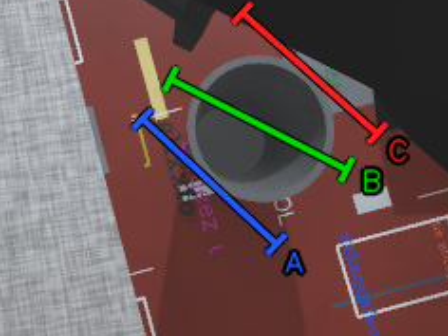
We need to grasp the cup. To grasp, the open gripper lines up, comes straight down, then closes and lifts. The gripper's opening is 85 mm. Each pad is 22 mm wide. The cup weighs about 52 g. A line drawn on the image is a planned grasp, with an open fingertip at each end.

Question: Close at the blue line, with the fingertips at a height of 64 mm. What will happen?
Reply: It slips out as the fingers close.
